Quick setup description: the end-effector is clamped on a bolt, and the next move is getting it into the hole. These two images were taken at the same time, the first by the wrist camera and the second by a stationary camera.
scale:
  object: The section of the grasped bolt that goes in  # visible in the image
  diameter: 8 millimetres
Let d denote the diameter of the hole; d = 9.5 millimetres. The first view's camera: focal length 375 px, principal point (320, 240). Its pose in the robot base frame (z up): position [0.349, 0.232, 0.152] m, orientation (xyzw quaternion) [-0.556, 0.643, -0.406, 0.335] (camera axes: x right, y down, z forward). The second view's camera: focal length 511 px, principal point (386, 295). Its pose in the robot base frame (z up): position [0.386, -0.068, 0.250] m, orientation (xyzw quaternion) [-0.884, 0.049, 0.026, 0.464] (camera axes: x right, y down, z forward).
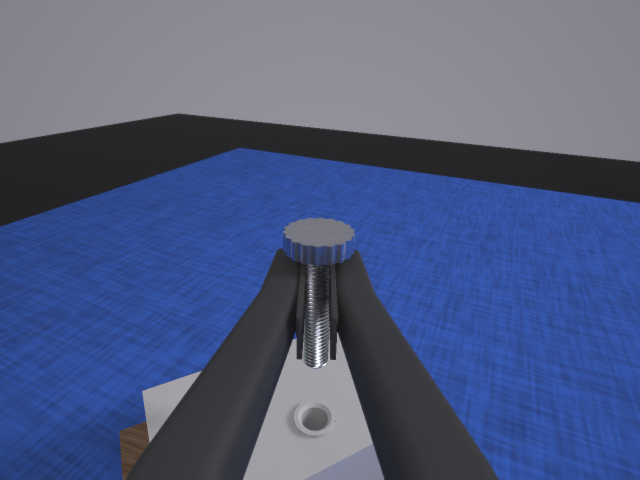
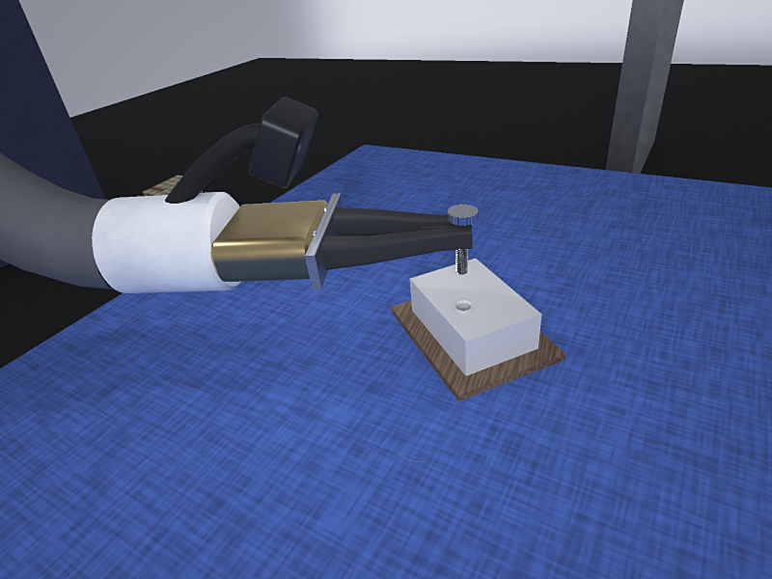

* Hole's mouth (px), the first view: (314, 416)
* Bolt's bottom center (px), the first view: (315, 360)
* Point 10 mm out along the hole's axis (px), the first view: (315, 396)
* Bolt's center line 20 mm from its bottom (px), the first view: (317, 307)
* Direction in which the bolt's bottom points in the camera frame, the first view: [-0.03, 0.90, 0.42]
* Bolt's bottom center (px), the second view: (461, 271)
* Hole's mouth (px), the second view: (463, 305)
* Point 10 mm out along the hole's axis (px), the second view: (463, 293)
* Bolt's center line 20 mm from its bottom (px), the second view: (462, 245)
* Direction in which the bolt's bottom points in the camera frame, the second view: [0.07, 0.81, 0.58]
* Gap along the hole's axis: 28 mm
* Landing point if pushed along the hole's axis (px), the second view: (461, 305)
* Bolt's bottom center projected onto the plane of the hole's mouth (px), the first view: (314, 419)

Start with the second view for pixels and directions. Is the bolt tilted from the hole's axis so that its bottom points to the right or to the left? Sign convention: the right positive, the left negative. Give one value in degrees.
-1.4
